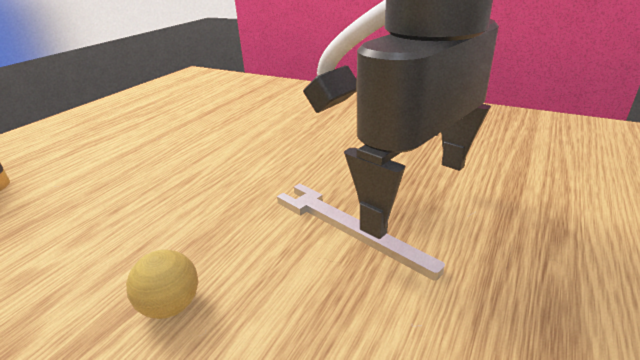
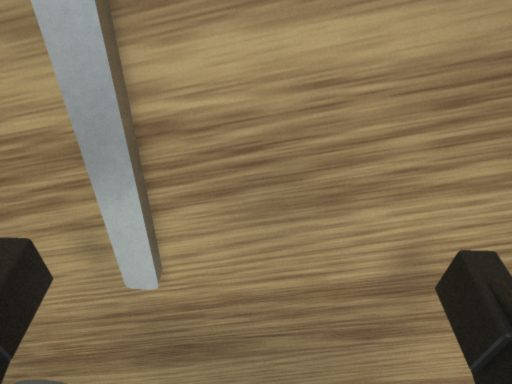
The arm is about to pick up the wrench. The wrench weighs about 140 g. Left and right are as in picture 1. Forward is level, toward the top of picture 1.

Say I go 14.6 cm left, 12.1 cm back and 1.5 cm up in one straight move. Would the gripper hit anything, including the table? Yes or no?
No
